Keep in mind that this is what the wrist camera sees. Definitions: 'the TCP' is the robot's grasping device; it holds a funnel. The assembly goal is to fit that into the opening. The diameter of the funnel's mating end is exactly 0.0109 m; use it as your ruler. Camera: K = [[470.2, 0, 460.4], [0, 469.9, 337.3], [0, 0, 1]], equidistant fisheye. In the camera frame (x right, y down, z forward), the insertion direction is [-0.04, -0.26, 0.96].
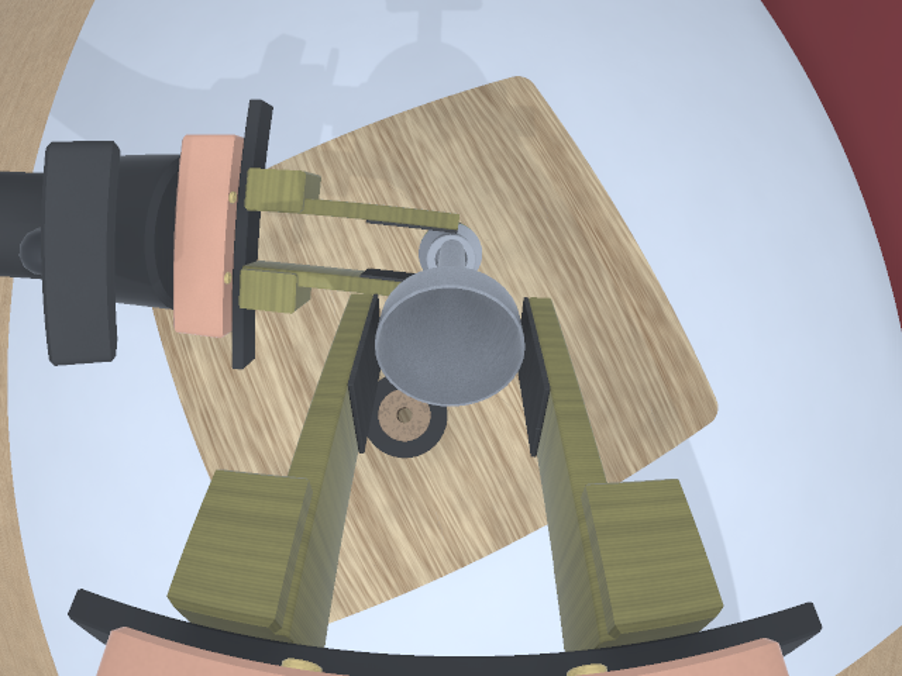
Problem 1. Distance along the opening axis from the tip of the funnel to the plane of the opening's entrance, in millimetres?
Can't tell exactly when looking along the axis: probably 3 to 22 mm. A side view would settle it.
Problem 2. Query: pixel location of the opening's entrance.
(451, 259)
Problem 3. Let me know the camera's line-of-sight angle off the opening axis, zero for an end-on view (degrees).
6
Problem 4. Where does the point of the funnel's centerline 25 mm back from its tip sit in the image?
(451, 281)
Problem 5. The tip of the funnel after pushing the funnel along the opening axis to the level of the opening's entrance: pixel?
(451, 247)
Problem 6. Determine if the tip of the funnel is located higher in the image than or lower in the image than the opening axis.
higher
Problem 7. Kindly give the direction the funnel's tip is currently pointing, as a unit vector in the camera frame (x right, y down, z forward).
[-0.01, -0.57, 0.82]
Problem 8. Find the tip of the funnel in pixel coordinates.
(452, 250)
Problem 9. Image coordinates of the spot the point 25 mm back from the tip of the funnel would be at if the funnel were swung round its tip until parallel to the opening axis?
(453, 256)
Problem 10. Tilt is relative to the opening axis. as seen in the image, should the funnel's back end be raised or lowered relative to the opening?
it should be raised.
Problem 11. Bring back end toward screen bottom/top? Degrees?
Toward screen top, 20°
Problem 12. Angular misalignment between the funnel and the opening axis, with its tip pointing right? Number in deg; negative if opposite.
2
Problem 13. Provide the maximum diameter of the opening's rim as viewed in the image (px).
33
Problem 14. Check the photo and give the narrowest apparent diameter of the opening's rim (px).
32
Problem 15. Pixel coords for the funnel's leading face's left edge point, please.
(440, 250)
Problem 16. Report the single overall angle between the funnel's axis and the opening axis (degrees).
20
